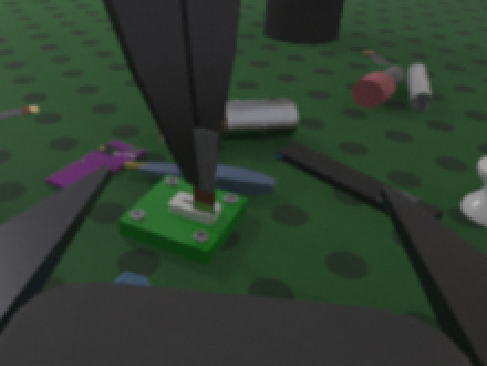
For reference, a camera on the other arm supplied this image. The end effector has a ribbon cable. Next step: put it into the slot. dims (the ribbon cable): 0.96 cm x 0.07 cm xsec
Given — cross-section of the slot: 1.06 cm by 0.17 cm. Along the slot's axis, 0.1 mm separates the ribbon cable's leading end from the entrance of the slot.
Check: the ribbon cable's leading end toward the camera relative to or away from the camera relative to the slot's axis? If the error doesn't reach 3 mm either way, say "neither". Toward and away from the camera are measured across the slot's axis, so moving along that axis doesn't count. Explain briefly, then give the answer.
Tip at [203, 211], slot at [195, 203]
Gap along the axis ≈ 0.1 mm
Pushed straight in, it lands at [203, 211]
Its miss has a component of 7.7 px toward the camera
Scale that way ≈ 1.44 px/mm
Offset = 7.7 / 1.44 = 5.3 mm
Answer: Toward
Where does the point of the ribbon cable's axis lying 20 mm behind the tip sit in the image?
[204, 167]
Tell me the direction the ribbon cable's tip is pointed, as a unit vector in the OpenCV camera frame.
[-0.02, 0.83, 0.56]
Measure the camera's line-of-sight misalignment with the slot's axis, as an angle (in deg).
55
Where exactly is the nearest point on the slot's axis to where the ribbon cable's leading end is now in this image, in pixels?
[195, 203]
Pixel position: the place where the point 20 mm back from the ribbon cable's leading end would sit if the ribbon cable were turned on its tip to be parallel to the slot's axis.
[205, 167]
